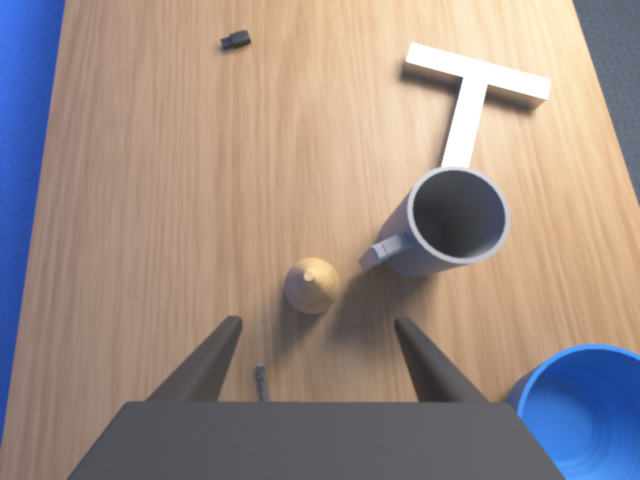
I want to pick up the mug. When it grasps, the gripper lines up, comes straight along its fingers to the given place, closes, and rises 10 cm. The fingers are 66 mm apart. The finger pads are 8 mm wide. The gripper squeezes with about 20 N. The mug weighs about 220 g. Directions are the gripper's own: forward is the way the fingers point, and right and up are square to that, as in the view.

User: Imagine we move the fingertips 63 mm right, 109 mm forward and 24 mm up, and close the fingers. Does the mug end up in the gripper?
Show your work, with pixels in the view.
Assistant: Open fingertips: (358, 214) and (444, 215)
Their height above the table: 79 mm
Way in: clear.
The fingers overlap it by 28 mm from their tips.
Width at the pads: 7 mm
Once gripped, the pads press on it about 5° from head-on.
Weight: about 220 g
Center of mass: (422, 235)
The pads can hold that.
Answer: Yes
